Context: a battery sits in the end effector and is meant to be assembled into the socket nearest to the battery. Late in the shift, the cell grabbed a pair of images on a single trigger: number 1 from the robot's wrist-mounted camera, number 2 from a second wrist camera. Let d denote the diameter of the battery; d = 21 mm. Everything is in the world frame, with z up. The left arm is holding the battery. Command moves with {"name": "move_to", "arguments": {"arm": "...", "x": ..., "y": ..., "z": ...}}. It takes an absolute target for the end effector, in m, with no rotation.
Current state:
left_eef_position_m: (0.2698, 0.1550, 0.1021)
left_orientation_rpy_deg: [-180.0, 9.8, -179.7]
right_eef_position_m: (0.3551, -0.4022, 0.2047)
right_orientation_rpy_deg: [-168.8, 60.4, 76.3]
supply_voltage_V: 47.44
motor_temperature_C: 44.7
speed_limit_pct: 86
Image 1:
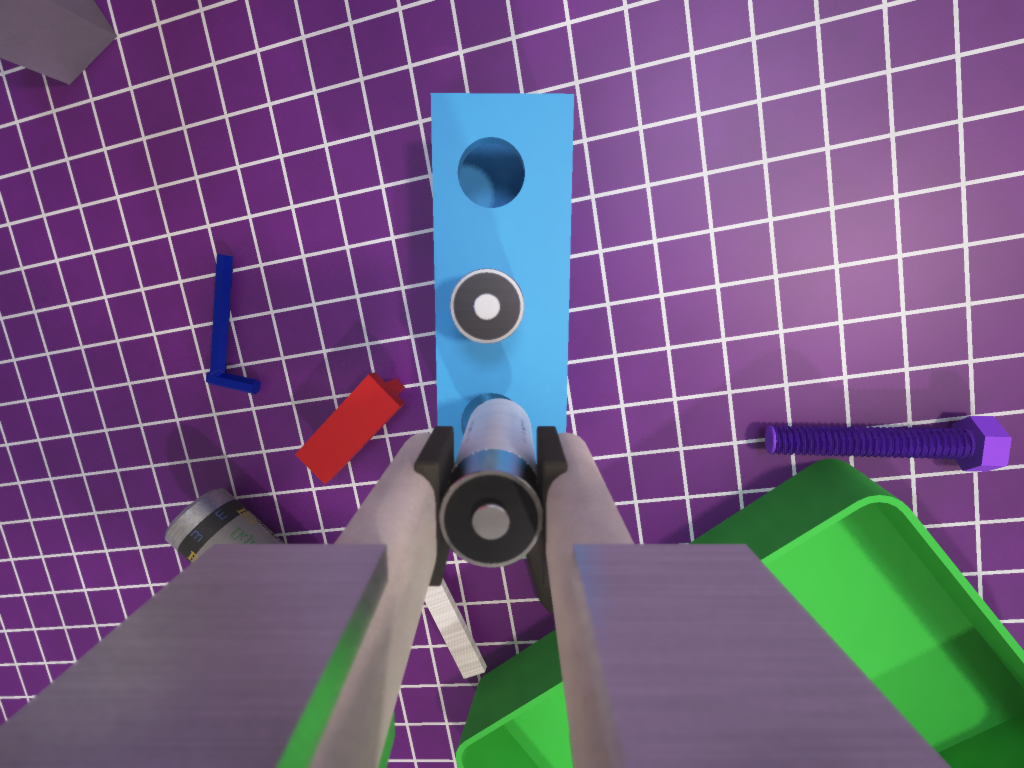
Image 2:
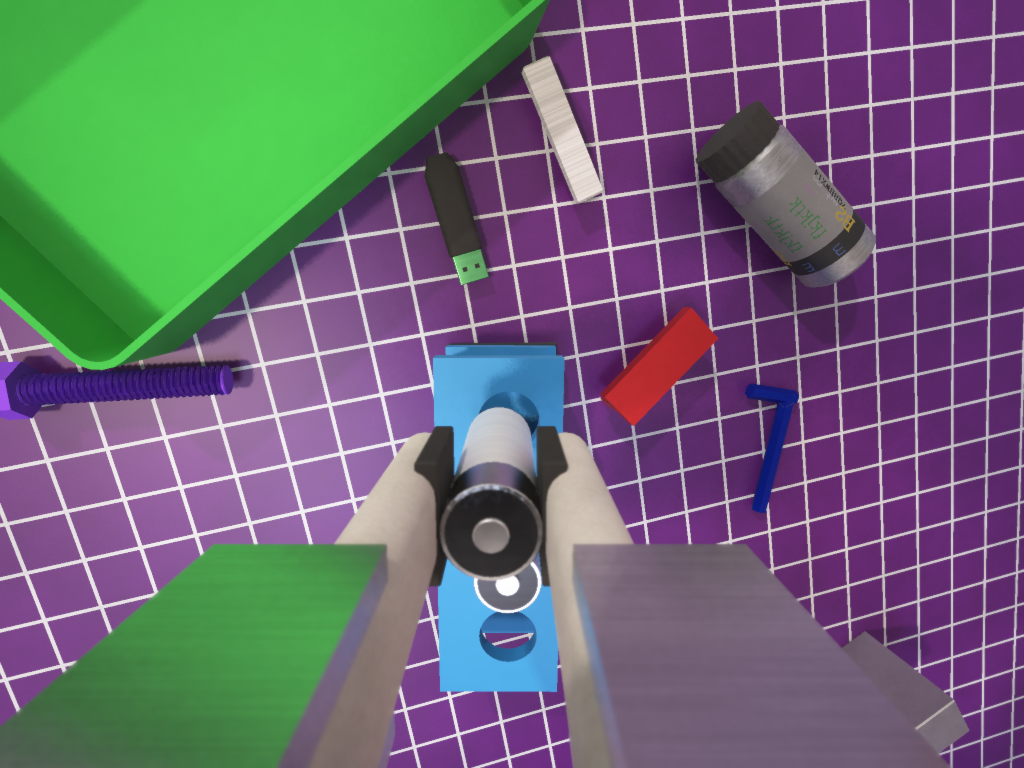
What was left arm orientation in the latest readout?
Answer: [-180.0, 9.8, -179.7]

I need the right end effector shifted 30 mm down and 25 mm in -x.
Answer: {"name": "move_to", "arguments": {"arm": "right", "x": 0.3301, "y": -0.4022, "z": 0.1747}}
